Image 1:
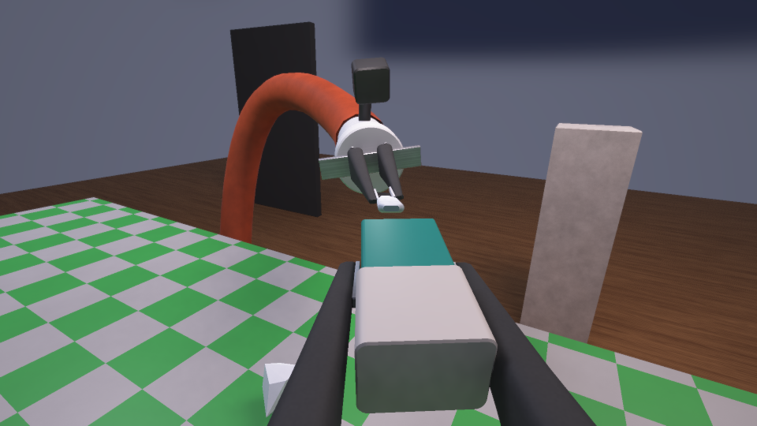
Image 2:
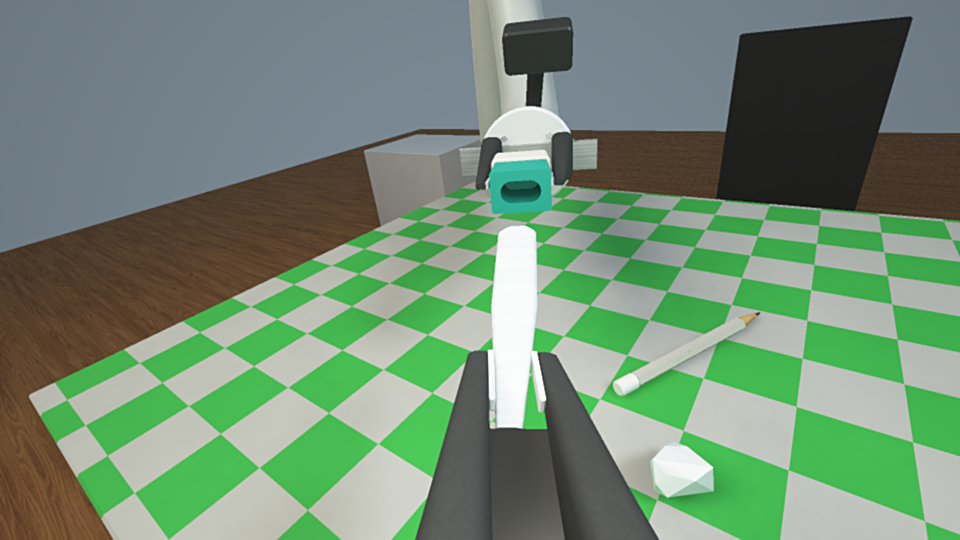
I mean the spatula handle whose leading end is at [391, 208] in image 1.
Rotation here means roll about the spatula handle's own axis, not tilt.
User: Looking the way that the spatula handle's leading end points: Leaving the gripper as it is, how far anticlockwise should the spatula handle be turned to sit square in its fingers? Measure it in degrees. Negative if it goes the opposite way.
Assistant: -8.5
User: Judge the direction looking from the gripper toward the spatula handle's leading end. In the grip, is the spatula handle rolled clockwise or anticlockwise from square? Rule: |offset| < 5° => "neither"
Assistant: Anticlockwise
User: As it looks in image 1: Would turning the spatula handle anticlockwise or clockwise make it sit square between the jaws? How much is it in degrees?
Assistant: Anticlockwise, 8.5°
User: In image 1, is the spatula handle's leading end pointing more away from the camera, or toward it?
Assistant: Toward
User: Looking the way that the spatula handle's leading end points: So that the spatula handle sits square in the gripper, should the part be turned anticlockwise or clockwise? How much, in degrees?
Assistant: Clockwise, 8.5°
